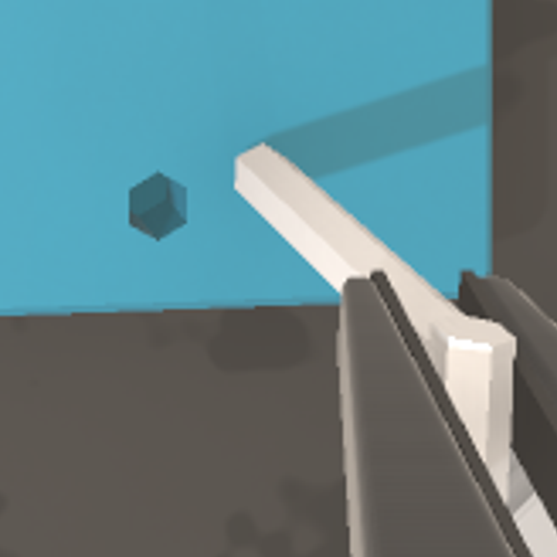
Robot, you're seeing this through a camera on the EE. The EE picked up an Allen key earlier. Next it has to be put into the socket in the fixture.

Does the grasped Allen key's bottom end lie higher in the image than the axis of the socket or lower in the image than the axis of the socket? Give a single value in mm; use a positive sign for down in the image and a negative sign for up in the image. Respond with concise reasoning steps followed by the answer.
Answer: Tip at (259, 172), socket at (158, 206)
Gap along the axis ≈ 0.9 mm
Pushed straight in, it lands at (256, 168)
Its miss has a component of 34.4 px up in the image
Scale that way ≈ 11.72 px/mm
Offset = 34.4 / 11.72 = 2.9 mm
Answer: -2.9
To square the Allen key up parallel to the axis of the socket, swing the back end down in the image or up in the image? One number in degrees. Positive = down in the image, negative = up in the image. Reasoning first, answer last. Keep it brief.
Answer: Tip at (259, 172)
30 mm back along its center line: (408, 311)
If it were straight, that would be at (408, 311)
The difference has a component of 0.0 px up in the image
At about 14.57 px/mm, that's 0.0 / 14.57 = 0.0 mm
Its back end leans asin(0.0 / 30) = 0° that way
Answer: 0
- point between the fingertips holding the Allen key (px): (418, 305)
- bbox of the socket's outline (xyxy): [128, 173, 187, 238]
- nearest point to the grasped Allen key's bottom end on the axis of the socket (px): (161, 209)
